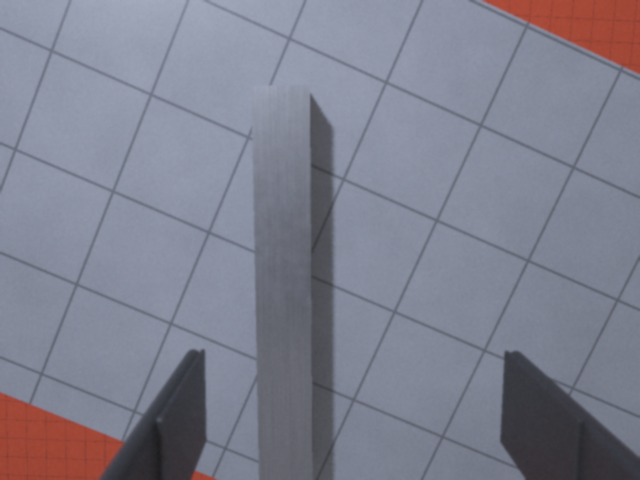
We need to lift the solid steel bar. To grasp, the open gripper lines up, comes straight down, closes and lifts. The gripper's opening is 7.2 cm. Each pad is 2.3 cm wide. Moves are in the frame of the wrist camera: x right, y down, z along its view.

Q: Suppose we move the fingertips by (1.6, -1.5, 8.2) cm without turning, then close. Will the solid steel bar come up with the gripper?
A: No

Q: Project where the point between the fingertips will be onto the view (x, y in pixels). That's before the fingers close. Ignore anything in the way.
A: (382, 298)

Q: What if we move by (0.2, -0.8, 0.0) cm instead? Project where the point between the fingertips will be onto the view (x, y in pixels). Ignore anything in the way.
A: (361, 363)

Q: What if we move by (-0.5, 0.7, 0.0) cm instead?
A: (335, 426)

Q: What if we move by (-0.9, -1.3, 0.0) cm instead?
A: (317, 341)

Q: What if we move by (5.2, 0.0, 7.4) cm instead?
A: (481, 341)
